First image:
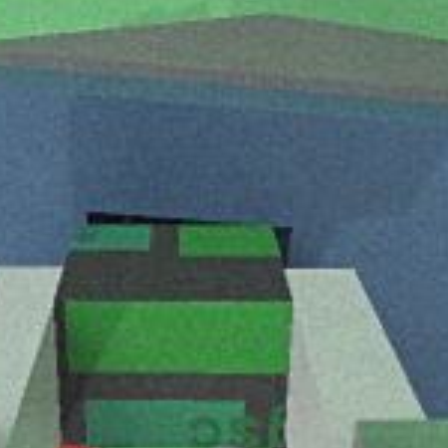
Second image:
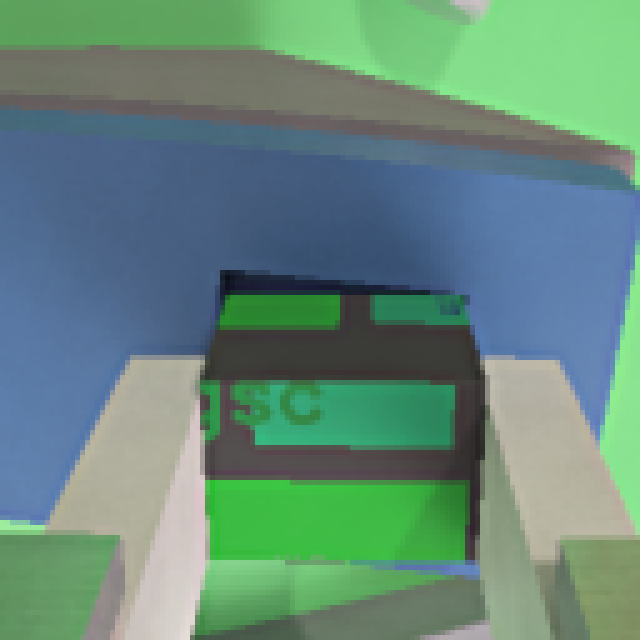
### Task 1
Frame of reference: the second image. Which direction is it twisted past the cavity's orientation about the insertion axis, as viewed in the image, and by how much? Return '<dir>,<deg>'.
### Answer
counterclockwise,5

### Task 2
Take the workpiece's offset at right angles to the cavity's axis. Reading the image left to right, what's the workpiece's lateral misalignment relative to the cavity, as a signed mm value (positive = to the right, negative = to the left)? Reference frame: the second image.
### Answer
+1.6 mm

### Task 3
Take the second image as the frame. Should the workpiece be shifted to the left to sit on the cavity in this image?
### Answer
Yes

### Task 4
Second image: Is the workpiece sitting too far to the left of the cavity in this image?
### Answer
No

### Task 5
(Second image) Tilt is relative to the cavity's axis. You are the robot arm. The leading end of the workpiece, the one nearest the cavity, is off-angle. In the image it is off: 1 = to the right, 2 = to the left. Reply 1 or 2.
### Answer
2
